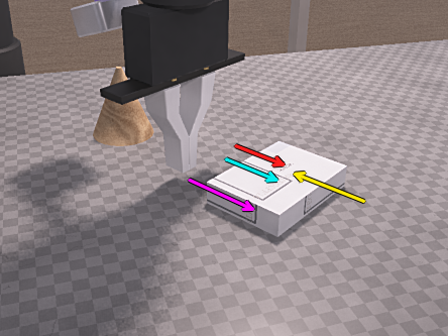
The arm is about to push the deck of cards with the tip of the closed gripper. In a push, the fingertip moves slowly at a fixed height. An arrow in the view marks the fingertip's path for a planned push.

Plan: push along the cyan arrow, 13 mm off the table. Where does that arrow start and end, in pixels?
From (226, 159) to (276, 179)

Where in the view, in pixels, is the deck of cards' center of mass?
(278, 184)

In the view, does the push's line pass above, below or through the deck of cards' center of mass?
Through it

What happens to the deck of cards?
It slides along with almost no turn.
